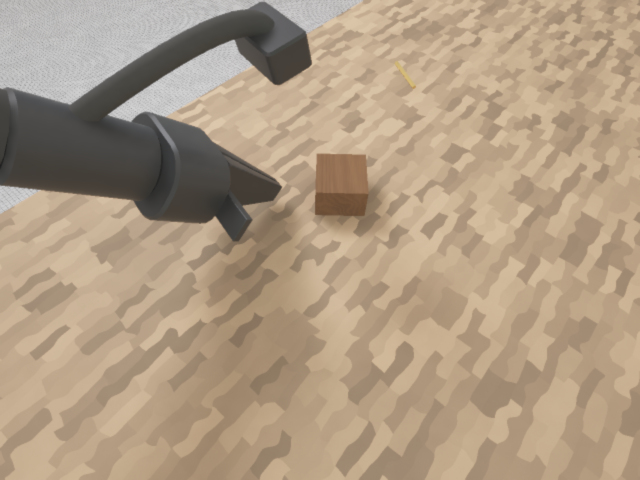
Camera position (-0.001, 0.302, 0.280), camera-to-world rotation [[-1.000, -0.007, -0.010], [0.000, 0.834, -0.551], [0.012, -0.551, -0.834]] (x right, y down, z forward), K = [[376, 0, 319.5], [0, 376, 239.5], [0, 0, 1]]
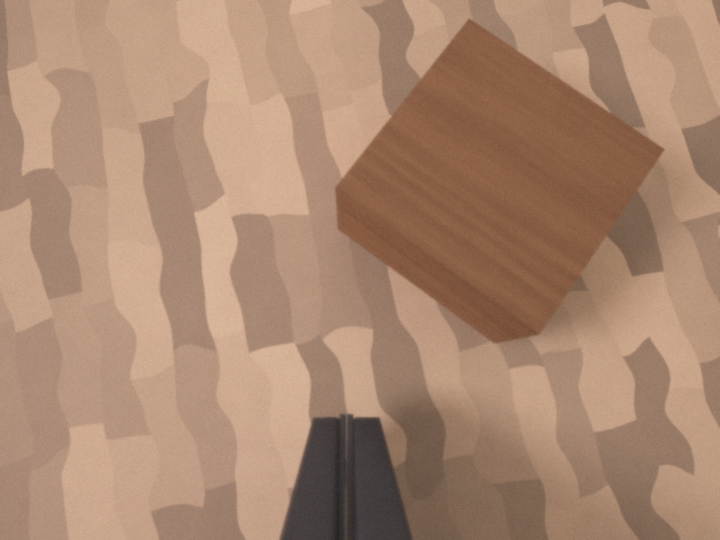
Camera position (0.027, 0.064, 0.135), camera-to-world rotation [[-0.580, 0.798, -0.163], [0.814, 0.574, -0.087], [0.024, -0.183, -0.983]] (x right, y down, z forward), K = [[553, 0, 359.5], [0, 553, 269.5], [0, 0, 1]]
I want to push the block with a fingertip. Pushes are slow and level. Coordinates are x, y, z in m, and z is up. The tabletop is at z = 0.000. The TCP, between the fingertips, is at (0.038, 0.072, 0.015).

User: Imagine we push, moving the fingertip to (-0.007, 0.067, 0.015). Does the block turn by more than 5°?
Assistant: No
